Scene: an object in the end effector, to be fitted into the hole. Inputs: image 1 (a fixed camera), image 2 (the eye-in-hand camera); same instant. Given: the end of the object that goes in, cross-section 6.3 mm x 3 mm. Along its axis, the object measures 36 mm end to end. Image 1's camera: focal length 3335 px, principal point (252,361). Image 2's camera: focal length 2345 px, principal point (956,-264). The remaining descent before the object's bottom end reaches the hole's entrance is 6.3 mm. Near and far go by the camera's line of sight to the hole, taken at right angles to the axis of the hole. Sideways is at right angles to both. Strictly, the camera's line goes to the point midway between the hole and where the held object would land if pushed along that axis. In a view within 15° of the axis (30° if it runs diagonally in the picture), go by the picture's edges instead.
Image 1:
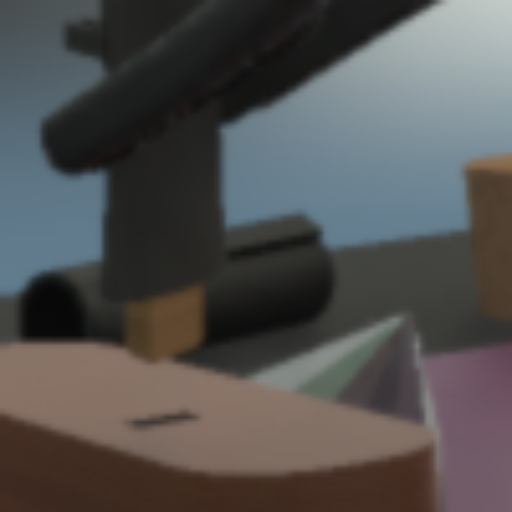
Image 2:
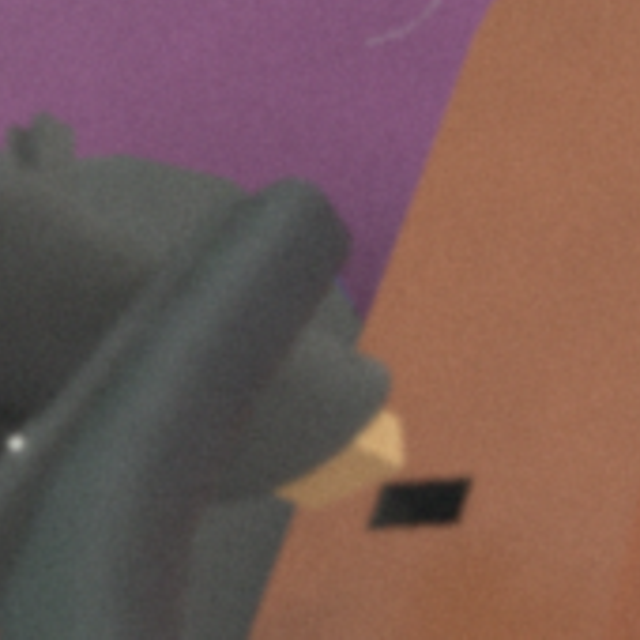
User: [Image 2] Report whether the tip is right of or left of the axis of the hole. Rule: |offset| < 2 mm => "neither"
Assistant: neither

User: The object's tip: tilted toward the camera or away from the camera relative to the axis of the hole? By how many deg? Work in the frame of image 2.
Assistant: Away, 6°

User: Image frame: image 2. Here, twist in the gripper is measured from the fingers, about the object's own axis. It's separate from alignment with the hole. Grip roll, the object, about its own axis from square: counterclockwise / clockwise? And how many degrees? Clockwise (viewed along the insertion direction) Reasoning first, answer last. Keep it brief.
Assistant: Across its tip, its midline runs from (358,445) to (361,488)
Square in the fingers, that would run from (358,445) to (361,488)
So it's rolled about 0°
So: 0°

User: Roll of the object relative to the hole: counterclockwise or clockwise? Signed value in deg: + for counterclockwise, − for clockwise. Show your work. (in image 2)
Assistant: Across its tip, its midline runs from (358,445) to (361,488)
Matched to the hole, that would run from (364,443) to (355,490)
So it's rolled about 18° counterclockwise
So: +18

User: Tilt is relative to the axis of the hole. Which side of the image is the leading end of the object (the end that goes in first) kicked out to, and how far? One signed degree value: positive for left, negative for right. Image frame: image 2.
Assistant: -13°

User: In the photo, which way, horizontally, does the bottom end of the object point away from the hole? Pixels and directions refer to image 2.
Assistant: Right

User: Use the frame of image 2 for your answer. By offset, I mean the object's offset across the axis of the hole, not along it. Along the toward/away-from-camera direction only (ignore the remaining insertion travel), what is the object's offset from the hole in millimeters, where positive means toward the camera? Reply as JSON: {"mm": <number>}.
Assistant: {"mm": 0.8}
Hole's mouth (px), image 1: (162,420)
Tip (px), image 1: (164,350)
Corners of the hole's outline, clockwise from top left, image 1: (120,423), (186,412), (204,417), (137,428)
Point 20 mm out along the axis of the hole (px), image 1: (147,191)
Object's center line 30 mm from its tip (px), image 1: (163,16)
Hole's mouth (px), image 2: (420,503)
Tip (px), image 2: (360,466)
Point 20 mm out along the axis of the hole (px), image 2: (243,311)
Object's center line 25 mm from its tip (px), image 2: (54,315)
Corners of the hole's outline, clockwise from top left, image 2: (381,481), (475,475), (459,525), (364,531)
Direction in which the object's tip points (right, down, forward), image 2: [0.42, 0.53, 0.74]
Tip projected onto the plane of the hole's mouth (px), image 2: (412,523)
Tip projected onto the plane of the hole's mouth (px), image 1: (168,422)
